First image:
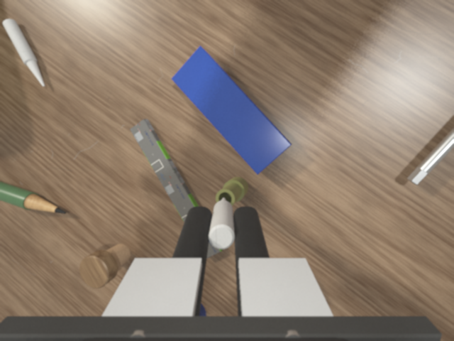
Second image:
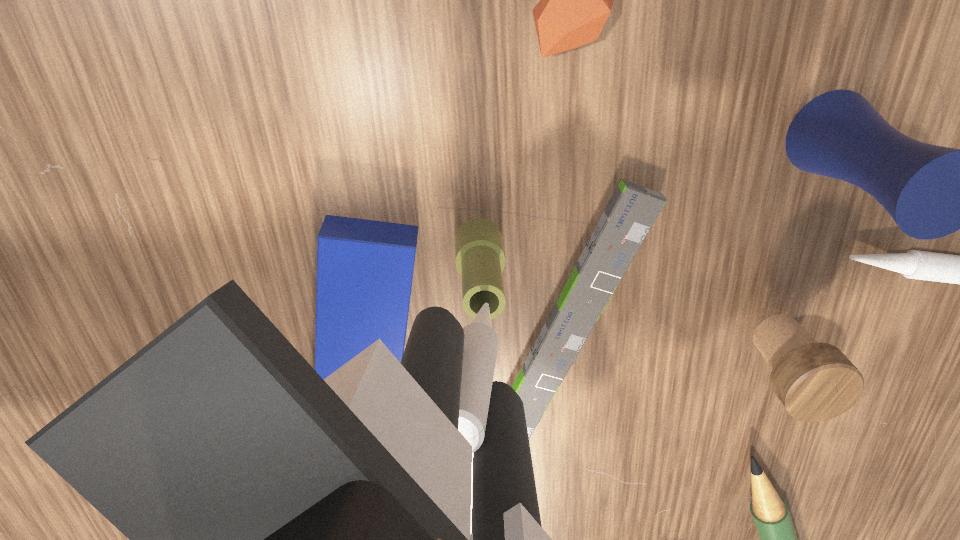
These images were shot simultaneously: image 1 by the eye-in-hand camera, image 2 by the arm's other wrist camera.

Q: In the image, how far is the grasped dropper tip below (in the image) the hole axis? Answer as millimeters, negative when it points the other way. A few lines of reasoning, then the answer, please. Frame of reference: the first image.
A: Tip at [223, 199], hole at [225, 198]
Gap along the axis ≈ 0.4 mm
Pushed straight in, it lands at [223, 198]
Its miss has a component of 0.2 px down in the image
Scale that way ≈ 1.41 px/mm
Offset = 0.2 / 1.41 = 0.1 mm
=> 0.1
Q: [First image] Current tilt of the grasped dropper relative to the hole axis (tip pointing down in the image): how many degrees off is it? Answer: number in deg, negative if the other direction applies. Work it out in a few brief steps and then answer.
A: Tip at [223, 199]
50 mm back along its center line: [222, 223]
If it were straight, that would be at [198, 221]
The difference has a component of 0.7 px down in the image
At about 1.89 px/mm, that's 0.7 / 1.89 = 0.4 mm
Its tail end leans asin(0.4 / 50) = 0° that way
=> 0
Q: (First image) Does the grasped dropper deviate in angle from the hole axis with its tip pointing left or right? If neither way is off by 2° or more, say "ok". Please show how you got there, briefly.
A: Tip at [223, 199]
50 mm back along its center line: [222, 223]
If it were straight, that would be at [198, 221]
The difference has a component of 22.7 px right
At about 1.87 px/mm, that's 22.7 / 1.87 = 12.1 mm
Its tail end leans asin(12.1 / 50) = 14° that way, so its tip points left
=> Left
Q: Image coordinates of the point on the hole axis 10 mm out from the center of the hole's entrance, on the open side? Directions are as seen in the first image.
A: [221, 202]
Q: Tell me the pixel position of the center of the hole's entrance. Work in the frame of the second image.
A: [484, 303]
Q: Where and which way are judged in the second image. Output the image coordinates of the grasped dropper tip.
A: [486, 305]
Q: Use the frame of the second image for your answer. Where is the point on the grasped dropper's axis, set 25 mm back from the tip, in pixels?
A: [478, 340]
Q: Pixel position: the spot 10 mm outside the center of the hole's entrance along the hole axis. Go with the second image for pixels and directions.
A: [485, 321]
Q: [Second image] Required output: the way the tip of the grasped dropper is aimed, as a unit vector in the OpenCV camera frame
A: [0.10, -0.33, 0.94]
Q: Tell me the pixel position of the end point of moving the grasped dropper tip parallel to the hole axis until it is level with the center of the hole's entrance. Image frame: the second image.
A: [486, 304]
